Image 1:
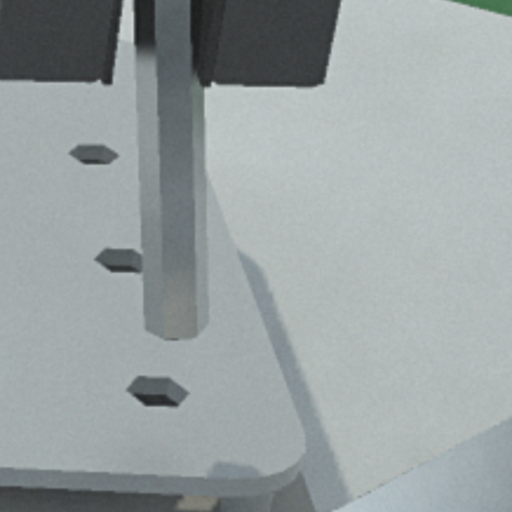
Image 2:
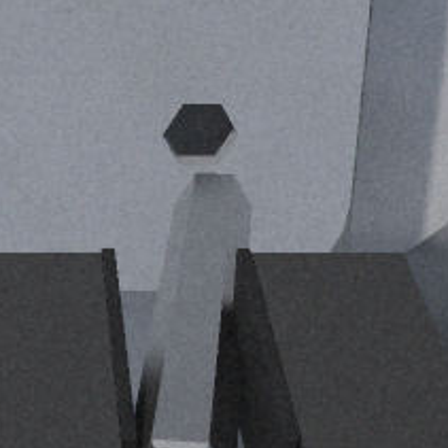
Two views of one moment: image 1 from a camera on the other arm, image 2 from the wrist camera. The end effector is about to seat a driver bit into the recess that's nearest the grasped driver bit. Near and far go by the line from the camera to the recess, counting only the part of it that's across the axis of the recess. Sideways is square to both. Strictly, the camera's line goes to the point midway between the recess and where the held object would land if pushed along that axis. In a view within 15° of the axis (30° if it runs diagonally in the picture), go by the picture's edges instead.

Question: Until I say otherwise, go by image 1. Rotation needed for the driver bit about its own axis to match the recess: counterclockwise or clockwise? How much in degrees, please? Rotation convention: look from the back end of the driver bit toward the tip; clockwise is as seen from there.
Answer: 0°
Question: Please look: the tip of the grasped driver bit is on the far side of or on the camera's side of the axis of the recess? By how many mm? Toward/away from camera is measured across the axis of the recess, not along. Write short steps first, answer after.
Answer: Image 1: tip at [176, 330], recess at [157, 391]
Image 2: tip at [213, 203], recess at [200, 135]
Let g be the gap along the axis, d the offset away from image 1's camera, and s the offset to the right in image 1
s ≈ 0.9 mm
In image 1 it looks 6.8 mm out along the axis: 0.85 g + 0.53 d = 6.8
In image 2 it looks 6.0 mm out along the axis: 0.39 g - 0.8 d + 0.45 s = 6.0
Solving: g = 9.5 mm, d = -2.4 mm
Answer: camera's side, 2.4 mm
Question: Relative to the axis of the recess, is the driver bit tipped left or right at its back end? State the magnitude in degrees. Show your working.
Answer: Tip at [176, 330]
30 mm back along its center line: [169, 58]
If it were straight, that would be at [222, 69]
The difference has a component of 54.5 px left
At about 10.59 px/mm, that's 54.5 / 10.59 = 5.1 mm
Its back end leans asin(5.1 / 30) = 10° that way, so its tip points right
Answer: left, 10°
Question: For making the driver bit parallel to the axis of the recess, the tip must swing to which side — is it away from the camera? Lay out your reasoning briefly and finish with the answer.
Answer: If it were straight, the driver bit would be seen about 60° from end-on
It's seen about 65° from end-on
Its back end leans 65 - 60 = 5° away from the camera, so its tip points towards the camera
Answer: yes
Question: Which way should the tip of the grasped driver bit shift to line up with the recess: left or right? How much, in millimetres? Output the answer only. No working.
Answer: left, 0.9 mm
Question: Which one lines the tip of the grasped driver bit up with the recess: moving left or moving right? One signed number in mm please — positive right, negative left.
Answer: -0.9
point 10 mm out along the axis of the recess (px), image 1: [170, 313]
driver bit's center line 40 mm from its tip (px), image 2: [190, 385]
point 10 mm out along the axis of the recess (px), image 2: [212, 180]
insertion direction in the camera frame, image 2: [0.00, -0.47, 0.88]
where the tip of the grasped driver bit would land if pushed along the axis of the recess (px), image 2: [202, 160]
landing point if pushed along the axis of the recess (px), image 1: [163, 404]
